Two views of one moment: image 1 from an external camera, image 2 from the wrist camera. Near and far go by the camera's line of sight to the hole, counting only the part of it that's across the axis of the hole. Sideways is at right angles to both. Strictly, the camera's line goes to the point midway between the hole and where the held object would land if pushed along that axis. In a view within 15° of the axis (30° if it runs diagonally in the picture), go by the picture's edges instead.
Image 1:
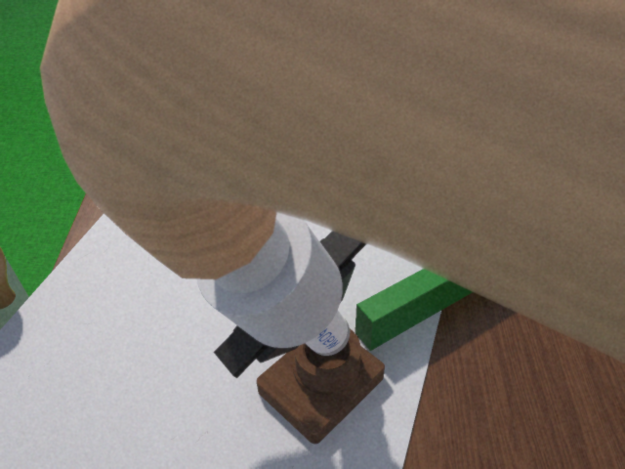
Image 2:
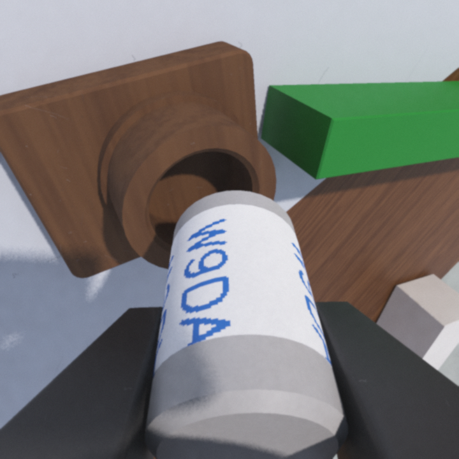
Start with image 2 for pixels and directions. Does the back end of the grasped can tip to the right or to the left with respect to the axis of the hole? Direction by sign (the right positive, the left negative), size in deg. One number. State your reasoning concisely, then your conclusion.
Leading end at (233, 236)
50 mm back along its center line: (246, 440)
If it were straight, that would be at (368, 408)
The difference has a component of 112.5 px to the left
At about 6.25 px/mm, that's 112.5 / 6.25 = 18.0 mm
Its back end leans asin(18.0 / 50) = 21° that way, so its leading end points to the right
Answer: -21
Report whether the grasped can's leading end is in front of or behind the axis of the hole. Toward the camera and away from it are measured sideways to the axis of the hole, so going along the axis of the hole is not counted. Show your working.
Image 2: leading end at (233, 236), hole at (205, 206)
Image 1: leading end at (329, 334), hole at (327, 348)
Let g be the gap along the axis, d the offset away from image 2's camera, and s the offset to the right in image 2
s ≈ 1.0 mm
In image 2 it looks 10.8 mm out along the axis: 0.64 g + 0.77 d - 0.01 s = 10.8
In image 1 it looks 9.3 mm out along the axis: 0.56 g - 0.31 d + 0.77 s = 9.3
Solving: g = 15.8 mm, d = 0.9 mm
Answer: behind
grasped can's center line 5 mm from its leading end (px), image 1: (327, 332)
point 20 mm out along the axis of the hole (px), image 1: (327, 331)
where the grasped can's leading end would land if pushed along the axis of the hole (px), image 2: (210, 206)
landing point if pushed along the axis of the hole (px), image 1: (329, 347)
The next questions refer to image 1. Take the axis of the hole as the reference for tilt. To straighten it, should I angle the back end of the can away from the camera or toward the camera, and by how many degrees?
Away from the camera, 16 degrees
